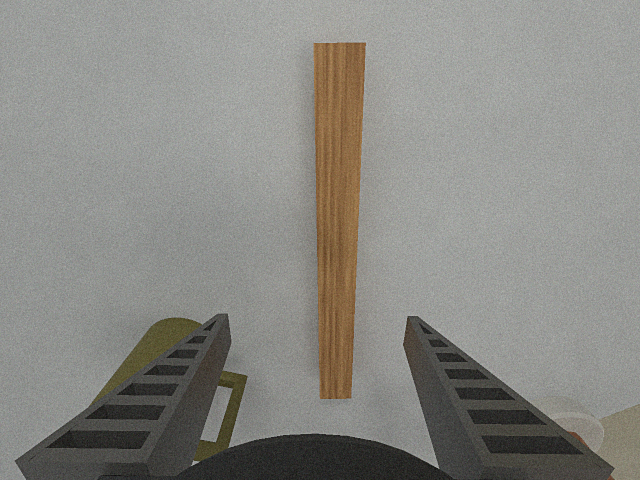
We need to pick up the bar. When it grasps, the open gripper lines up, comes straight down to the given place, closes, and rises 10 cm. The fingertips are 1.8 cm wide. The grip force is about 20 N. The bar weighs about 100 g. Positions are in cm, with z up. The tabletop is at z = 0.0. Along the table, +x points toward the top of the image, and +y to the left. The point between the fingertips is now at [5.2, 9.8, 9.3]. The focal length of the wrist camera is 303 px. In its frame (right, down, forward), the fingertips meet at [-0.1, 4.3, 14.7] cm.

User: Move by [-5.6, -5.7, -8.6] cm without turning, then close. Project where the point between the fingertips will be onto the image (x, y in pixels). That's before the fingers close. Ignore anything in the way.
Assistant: [388, 313]

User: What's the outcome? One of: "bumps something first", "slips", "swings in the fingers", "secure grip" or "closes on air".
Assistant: bumps something first

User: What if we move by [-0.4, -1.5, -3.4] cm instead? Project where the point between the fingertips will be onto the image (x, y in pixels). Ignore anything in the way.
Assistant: [343, 296]

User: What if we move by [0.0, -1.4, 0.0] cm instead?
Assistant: [346, 329]

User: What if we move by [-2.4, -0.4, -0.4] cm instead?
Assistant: [326, 361]

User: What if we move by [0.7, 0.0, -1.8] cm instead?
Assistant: [317, 295]

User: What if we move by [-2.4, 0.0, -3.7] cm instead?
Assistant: [318, 320]

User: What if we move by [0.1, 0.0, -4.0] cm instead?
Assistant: [318, 283]

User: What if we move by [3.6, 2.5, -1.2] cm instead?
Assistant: [264, 251]

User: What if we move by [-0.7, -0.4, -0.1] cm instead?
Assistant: [326, 339]
